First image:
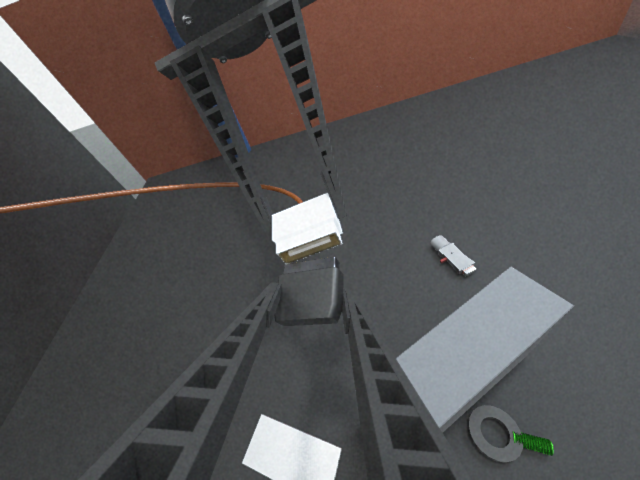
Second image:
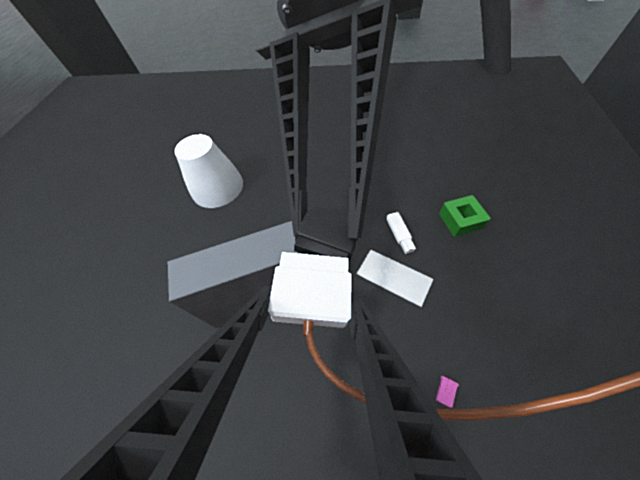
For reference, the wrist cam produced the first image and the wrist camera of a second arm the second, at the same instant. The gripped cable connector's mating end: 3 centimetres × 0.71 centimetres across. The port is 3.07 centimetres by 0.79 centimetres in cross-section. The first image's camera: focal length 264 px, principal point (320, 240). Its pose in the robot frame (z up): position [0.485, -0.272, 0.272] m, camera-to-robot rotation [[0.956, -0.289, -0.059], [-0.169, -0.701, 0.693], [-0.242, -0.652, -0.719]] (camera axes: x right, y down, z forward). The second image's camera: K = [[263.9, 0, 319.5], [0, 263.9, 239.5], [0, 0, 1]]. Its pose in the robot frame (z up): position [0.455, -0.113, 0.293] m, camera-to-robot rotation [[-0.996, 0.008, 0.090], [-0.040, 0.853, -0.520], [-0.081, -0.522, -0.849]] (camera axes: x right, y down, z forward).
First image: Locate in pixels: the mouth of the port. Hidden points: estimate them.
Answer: (309, 248)

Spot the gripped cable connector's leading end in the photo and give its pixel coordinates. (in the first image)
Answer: (311, 263)

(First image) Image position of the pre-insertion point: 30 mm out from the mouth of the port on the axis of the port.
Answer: (316, 297)

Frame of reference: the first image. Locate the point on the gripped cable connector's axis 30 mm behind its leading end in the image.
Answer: (306, 319)

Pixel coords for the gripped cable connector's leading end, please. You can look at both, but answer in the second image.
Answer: (318, 256)

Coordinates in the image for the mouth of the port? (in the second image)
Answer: (314, 260)

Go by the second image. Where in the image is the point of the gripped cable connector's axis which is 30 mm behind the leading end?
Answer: (334, 219)

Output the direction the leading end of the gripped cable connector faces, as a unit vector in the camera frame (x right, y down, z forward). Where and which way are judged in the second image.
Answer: [-0.33, 0.74, -0.59]

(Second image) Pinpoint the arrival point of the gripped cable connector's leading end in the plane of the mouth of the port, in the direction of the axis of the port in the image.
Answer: (318, 265)

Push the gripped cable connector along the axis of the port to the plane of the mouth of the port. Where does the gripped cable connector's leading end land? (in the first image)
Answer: (310, 256)

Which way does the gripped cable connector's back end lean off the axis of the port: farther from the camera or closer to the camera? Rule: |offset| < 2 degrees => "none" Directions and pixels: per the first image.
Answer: Farther

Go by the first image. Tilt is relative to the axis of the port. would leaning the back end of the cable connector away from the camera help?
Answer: no

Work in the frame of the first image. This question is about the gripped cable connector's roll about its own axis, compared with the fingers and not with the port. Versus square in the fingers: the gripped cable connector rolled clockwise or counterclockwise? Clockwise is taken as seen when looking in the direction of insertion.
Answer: Counterclockwise

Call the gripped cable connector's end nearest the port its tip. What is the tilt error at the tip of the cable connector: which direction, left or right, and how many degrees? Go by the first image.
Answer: Right, 12°

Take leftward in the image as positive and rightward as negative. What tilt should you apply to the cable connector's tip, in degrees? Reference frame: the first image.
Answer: 12°

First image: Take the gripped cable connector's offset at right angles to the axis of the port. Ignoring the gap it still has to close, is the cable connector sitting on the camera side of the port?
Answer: No

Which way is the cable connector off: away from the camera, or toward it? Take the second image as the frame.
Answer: away

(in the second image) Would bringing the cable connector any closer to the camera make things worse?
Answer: No
